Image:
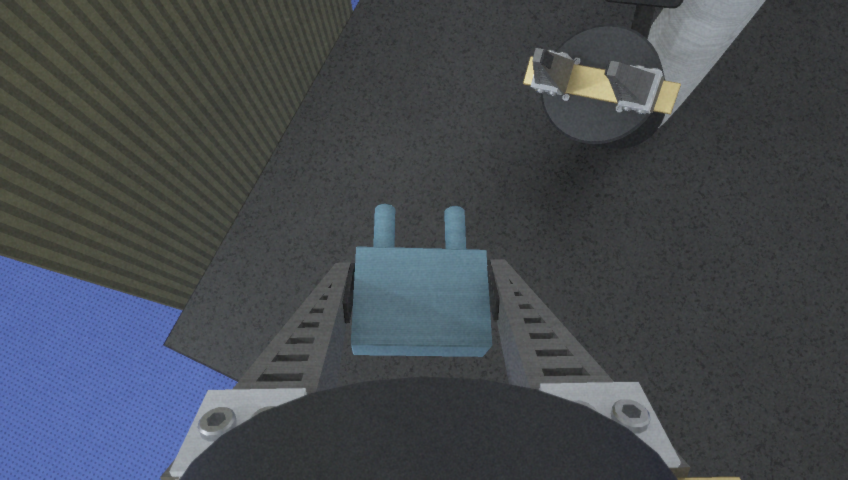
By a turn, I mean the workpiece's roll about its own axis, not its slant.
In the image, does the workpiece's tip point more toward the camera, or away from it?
Away

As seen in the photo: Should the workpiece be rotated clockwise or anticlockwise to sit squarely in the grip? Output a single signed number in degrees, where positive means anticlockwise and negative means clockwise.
5
